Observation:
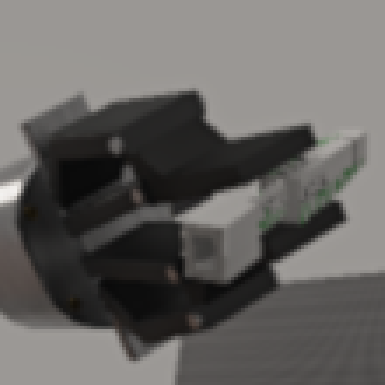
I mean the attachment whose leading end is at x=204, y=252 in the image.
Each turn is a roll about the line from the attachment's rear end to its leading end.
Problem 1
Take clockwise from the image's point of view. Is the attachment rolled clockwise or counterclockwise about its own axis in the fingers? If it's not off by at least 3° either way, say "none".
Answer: clockwise
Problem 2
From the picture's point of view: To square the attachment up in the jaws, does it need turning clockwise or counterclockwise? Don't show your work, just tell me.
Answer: counterclockwise
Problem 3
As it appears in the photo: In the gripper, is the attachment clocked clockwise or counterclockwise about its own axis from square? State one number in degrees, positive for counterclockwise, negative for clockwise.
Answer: -21.6
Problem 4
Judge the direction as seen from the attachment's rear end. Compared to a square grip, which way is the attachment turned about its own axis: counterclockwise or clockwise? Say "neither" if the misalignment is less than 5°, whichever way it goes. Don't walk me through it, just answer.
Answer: counterclockwise
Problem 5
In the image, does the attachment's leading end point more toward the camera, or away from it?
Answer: toward
